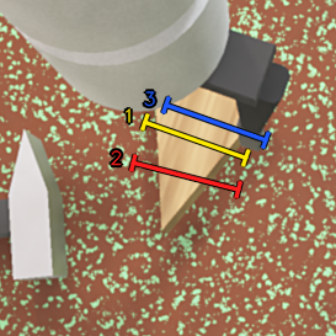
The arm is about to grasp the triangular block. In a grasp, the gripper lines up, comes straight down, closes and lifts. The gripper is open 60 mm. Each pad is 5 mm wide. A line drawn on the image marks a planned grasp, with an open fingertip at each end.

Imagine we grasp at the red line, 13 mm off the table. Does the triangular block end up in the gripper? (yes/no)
yes
